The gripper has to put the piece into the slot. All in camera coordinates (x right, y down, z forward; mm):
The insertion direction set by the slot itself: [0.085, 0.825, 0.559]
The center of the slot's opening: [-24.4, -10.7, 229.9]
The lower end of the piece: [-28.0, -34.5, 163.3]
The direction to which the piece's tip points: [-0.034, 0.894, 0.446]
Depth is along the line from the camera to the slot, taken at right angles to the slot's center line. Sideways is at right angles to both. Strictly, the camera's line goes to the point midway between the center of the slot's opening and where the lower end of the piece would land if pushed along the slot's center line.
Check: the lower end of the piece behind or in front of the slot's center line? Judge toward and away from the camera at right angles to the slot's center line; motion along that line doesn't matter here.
in front
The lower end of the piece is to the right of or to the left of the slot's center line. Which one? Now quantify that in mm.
left, 7 mm
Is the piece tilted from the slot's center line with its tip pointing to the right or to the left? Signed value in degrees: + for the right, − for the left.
-8
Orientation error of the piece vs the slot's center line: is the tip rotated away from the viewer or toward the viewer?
toward
